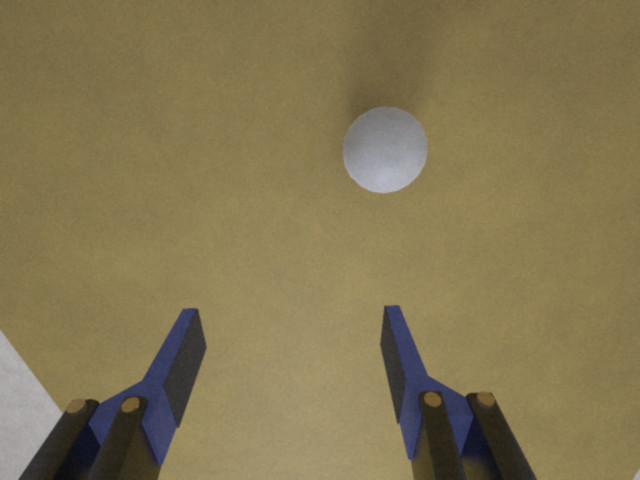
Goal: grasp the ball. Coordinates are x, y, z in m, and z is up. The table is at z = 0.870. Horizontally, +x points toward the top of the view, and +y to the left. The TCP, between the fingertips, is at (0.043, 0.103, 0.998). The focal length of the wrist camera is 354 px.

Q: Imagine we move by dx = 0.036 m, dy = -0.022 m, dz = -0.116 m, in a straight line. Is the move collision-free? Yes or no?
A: No
